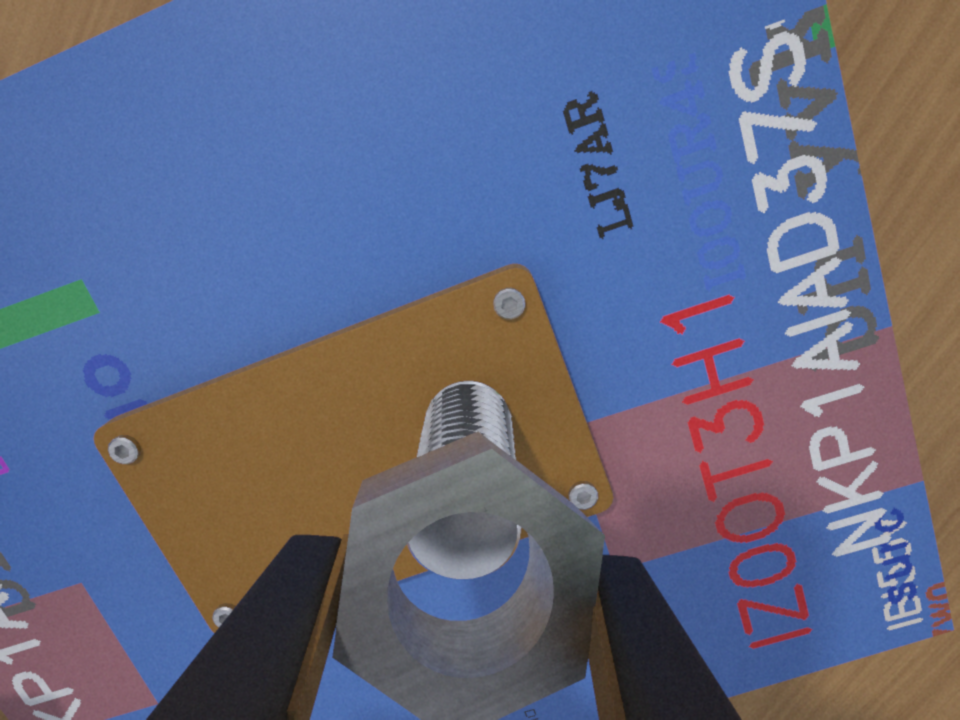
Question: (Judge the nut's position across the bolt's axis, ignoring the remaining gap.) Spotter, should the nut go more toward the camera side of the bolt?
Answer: No
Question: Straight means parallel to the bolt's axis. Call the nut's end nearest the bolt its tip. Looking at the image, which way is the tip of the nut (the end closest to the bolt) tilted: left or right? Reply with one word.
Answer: left
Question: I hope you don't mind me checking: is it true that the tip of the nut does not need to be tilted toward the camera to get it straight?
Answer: No
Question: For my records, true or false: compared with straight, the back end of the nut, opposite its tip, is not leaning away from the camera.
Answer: True
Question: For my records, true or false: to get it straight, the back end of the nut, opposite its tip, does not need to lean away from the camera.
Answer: False
